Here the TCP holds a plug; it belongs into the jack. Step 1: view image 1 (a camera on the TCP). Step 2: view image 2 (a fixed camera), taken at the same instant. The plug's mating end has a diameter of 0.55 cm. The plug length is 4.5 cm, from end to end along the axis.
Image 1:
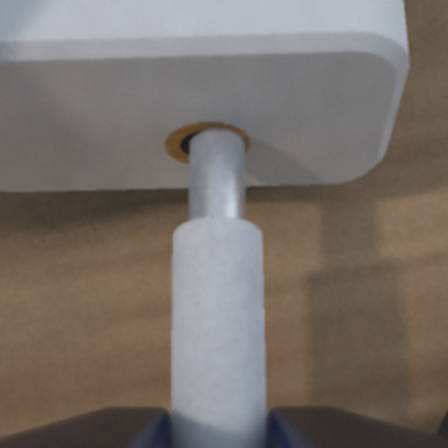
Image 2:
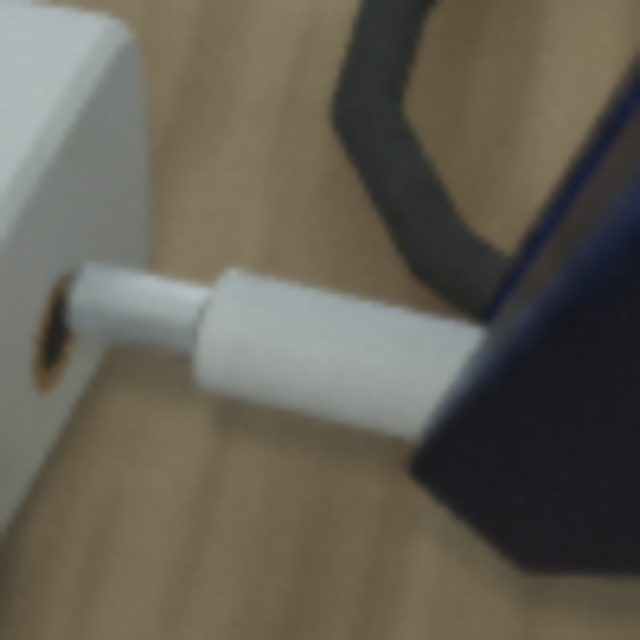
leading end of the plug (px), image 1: x=216, y=137
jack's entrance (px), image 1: x=207, y=144
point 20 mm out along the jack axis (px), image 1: x=211, y=325
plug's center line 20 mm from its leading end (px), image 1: x=218, y=323
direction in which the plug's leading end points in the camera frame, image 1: [0.01, -0.93, 0.36]
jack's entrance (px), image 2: x=56, y=332
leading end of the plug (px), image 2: x=73, y=295
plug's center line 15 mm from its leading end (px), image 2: x=270, y=342
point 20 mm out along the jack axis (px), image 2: x=321, y=391
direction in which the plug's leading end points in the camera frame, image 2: [-0.96, -0.20, 0.19]
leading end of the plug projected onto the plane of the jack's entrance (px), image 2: x=59, y=292
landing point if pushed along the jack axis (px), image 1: x=216, y=128
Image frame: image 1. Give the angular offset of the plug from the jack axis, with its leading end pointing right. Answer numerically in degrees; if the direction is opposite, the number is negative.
1
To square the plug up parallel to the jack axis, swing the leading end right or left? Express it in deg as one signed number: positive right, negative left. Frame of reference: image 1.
-1
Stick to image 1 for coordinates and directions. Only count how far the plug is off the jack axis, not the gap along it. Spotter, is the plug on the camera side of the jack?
Yes
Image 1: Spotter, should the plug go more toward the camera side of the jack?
No
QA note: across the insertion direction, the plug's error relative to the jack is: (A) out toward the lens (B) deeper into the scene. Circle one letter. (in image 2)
A
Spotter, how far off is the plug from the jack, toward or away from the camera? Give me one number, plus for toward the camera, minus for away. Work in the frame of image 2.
+1.5 mm
